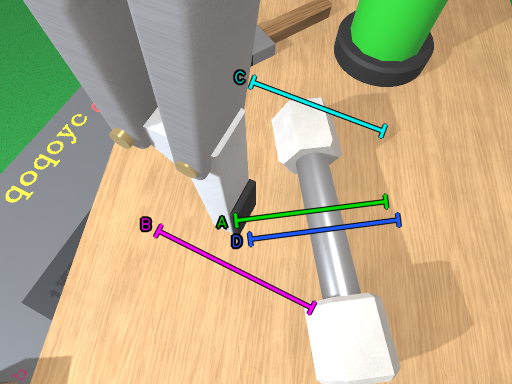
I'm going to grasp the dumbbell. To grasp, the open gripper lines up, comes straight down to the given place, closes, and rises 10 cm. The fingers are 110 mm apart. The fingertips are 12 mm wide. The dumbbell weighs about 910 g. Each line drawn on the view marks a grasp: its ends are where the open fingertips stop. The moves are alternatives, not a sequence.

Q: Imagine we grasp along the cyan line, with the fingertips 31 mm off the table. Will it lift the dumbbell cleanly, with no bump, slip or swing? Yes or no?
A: No

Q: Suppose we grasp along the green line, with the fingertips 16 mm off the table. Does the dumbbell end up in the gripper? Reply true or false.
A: true

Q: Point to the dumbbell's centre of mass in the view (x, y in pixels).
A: (325, 223)

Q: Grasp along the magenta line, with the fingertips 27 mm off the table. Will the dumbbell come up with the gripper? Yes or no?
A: No
